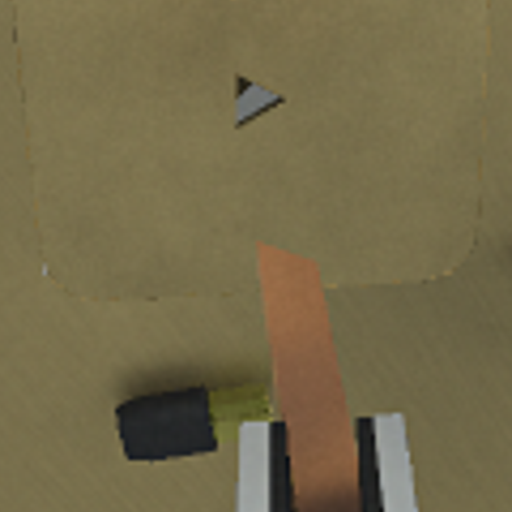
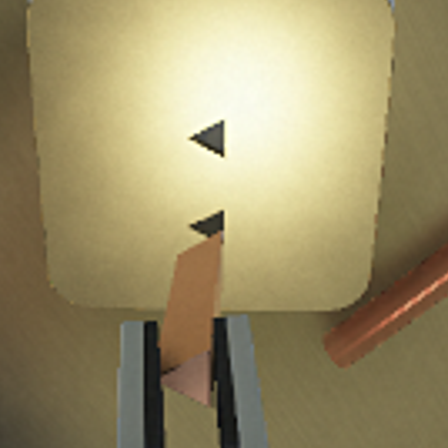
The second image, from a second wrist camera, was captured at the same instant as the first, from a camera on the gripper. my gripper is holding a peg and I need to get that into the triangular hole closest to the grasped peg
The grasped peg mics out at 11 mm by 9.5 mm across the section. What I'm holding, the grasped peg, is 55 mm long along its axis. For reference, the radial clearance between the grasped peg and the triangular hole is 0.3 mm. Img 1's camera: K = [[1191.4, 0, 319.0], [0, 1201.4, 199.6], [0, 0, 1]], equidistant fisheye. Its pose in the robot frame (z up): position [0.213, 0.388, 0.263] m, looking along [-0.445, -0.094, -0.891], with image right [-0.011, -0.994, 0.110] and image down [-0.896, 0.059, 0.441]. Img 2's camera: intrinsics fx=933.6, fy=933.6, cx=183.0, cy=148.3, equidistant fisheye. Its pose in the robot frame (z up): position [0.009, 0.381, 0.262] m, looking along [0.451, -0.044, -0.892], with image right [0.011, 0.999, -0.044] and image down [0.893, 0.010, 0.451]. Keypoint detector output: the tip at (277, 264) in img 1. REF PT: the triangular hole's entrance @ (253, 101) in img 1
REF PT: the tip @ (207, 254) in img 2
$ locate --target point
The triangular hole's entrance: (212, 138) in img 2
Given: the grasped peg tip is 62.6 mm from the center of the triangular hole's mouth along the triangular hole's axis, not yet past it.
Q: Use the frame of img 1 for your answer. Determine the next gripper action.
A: Tilt the peg's back end 12 degrees closer to the camera, pivoting on its tip. Turn it 2 degrees clockwise, as seen from its back end. Move the peg 3.3 mm closer to the camera. Then push it straight in.
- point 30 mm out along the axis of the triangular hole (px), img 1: (263, 161)
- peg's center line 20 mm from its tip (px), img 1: (292, 352)
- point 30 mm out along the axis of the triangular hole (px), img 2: (210, 192)
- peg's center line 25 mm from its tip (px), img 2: (201, 302)
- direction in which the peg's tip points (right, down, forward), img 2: [0.07, -0.26, 0.96]
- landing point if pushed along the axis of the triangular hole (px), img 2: (212, 127)
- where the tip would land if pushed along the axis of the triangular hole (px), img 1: (254, 116)
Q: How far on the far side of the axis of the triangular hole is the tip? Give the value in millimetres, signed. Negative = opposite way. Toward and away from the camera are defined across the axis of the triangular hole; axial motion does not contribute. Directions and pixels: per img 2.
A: -3.3
